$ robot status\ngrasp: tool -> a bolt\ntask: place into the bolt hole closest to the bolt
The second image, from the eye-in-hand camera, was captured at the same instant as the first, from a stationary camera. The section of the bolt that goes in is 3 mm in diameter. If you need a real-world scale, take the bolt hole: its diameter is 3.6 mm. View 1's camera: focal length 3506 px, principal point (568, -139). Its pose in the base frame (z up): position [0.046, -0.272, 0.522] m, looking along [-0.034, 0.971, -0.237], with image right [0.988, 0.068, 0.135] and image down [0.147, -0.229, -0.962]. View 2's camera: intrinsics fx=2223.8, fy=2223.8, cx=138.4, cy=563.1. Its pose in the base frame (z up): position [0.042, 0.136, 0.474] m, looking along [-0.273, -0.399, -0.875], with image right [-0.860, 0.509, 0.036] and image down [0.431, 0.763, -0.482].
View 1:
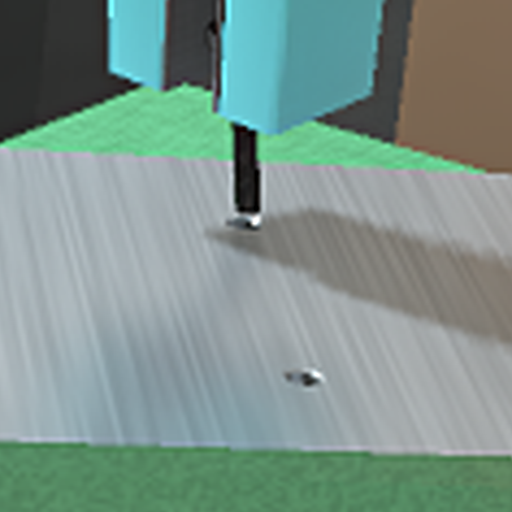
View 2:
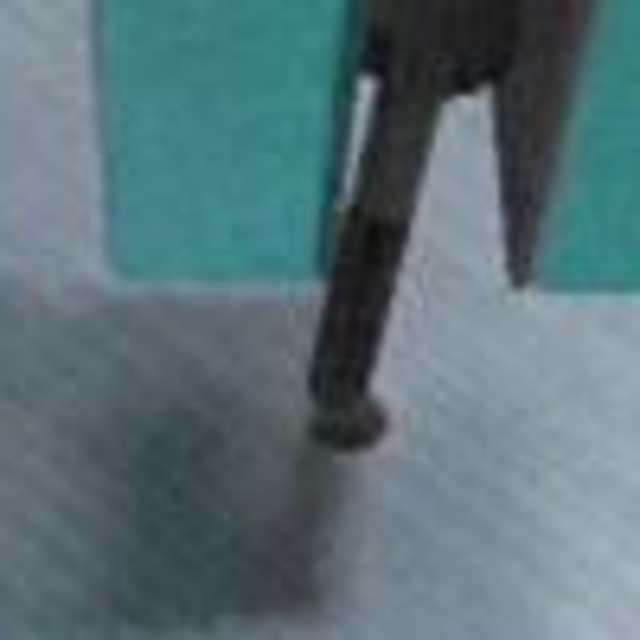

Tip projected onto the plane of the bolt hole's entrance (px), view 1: (246, 225)

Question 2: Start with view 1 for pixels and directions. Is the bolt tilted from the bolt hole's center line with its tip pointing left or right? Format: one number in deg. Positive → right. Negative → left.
+9

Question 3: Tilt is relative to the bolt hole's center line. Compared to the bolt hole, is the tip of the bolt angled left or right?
Right.
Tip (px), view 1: (248, 209)
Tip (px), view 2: (336, 389)
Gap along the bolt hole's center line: 1.8 mm

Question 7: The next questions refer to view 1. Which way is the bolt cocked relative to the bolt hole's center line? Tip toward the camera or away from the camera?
Away

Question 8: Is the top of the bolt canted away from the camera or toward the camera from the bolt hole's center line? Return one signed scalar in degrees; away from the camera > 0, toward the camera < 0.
-5

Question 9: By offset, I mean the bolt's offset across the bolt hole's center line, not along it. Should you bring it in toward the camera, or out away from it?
Out away from it

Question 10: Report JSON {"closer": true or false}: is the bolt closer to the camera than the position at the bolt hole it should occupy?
{"closer": true}
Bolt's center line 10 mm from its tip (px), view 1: (244, 127)
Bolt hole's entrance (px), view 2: (346, 417)
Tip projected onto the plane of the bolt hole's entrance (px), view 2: (331, 410)
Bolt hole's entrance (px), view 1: (243, 223)

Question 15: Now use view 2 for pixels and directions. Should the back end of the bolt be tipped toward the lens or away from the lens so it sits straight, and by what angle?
Toward the lens, 10°

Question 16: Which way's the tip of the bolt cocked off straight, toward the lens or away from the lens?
Toward
